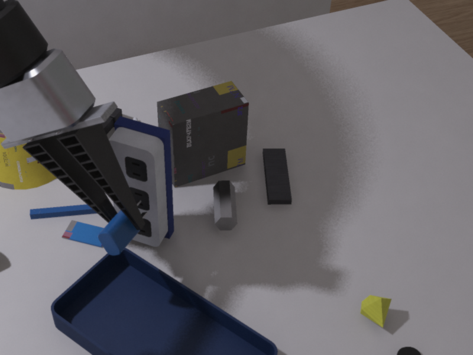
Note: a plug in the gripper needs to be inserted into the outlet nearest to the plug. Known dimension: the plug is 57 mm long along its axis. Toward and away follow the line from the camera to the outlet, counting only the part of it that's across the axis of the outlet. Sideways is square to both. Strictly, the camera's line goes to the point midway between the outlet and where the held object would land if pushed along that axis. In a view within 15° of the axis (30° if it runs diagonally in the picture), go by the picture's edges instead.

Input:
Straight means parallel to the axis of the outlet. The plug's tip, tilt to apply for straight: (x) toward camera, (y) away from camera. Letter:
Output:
x

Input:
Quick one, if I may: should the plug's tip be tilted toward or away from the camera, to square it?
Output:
Toward

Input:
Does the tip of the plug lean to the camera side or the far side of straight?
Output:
It leans to the far side, by 6°.

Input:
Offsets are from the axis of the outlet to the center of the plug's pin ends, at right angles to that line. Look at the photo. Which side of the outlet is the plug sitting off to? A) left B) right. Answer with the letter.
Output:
B

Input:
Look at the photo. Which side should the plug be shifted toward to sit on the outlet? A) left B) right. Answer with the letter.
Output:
A

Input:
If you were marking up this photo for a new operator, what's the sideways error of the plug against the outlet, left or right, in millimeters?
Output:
Right, 6.3 mm

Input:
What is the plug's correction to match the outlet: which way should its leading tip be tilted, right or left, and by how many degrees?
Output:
Left, 6 degrees

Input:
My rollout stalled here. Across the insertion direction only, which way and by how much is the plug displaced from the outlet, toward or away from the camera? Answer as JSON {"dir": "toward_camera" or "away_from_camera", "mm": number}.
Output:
{"dir": "toward_camera", "mm": 3.4}

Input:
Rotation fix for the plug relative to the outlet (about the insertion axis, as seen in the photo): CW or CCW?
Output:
CW

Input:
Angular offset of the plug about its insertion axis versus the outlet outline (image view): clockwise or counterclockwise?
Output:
counterclockwise
